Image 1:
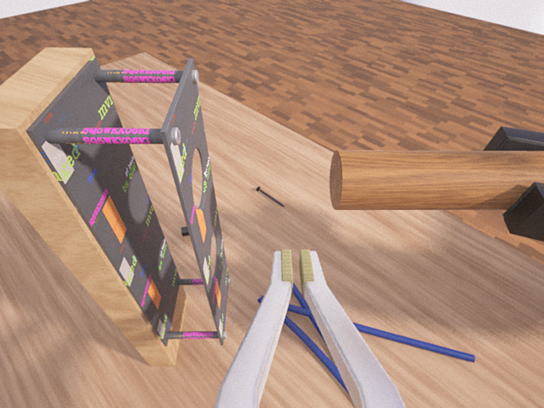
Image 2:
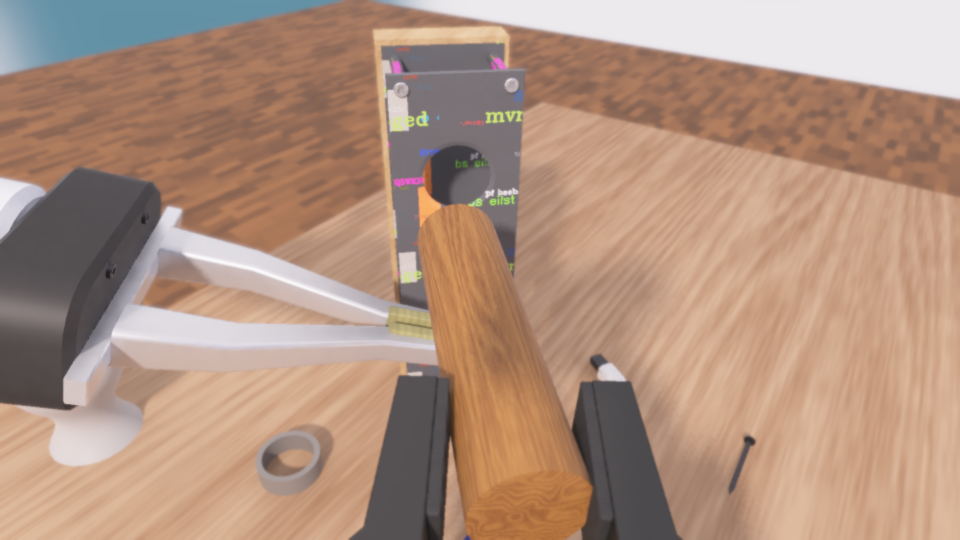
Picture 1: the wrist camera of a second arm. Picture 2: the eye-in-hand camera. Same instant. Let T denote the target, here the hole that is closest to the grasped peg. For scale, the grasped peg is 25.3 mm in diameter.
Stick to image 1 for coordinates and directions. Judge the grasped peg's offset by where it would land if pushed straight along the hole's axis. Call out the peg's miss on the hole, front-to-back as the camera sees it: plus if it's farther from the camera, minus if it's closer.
-11.4 mm
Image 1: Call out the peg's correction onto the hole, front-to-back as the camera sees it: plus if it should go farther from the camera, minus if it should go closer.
+11.4 mm
